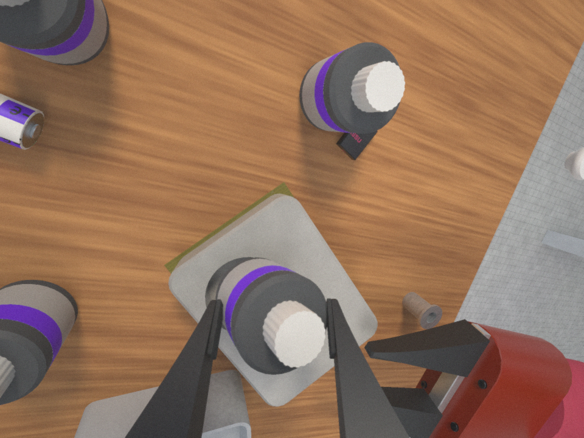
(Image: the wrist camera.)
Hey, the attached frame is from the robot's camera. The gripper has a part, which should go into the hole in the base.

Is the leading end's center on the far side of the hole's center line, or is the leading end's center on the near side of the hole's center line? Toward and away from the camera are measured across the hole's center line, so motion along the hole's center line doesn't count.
Near side
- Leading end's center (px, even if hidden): [253, 294]
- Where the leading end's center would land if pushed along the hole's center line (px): [252, 288]
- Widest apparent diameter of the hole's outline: 82 px
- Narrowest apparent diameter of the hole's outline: 75 px
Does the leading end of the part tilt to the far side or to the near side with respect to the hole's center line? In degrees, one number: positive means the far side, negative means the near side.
3
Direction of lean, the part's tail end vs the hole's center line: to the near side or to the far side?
Near side
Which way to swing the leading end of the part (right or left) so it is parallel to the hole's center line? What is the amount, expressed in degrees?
14° right
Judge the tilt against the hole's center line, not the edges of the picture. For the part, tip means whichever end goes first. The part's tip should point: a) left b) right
b
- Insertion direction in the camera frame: [-0.21, -0.13, 0.97]
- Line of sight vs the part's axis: 24°
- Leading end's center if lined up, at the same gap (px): [247, 302]
